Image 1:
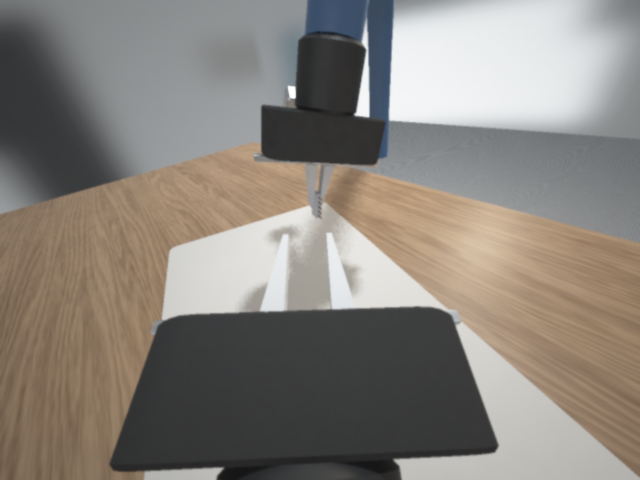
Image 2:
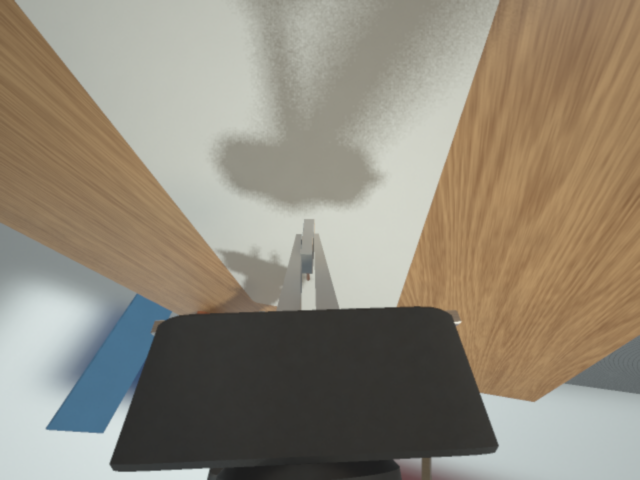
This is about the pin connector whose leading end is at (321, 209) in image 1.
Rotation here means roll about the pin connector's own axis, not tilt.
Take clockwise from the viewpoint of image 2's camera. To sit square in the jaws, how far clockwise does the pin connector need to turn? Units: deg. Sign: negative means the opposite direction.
-4
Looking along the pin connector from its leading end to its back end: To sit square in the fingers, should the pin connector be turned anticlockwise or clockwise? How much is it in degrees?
clockwise, 4 degrees
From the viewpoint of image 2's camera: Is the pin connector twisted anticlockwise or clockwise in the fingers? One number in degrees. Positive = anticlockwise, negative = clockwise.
-4
